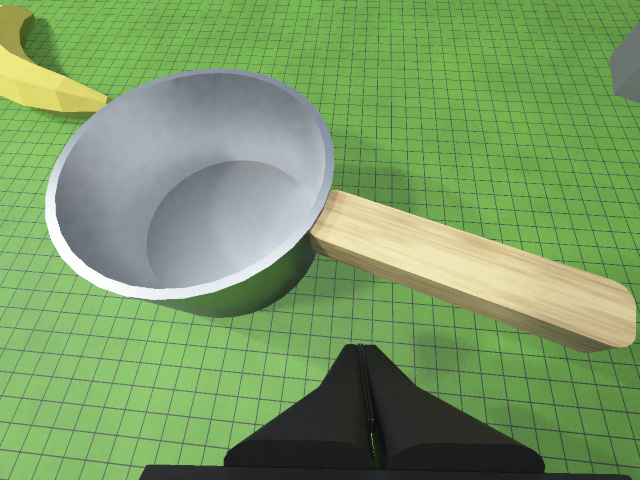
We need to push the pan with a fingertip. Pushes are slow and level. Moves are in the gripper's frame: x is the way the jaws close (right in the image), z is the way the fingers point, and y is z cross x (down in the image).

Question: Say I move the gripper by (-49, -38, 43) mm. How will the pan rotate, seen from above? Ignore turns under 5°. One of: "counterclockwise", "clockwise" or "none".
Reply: none
